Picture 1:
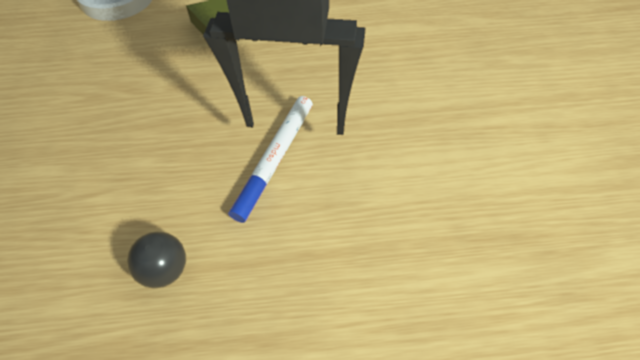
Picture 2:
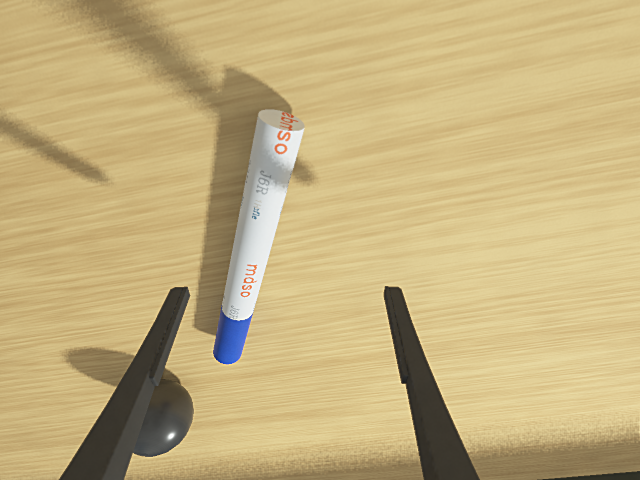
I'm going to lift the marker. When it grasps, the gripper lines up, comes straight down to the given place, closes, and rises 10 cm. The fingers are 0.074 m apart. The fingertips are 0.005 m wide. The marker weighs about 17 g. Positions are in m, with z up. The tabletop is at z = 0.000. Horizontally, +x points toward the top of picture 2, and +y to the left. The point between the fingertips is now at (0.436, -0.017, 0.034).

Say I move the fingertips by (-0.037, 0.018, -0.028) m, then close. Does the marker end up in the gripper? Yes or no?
Yes
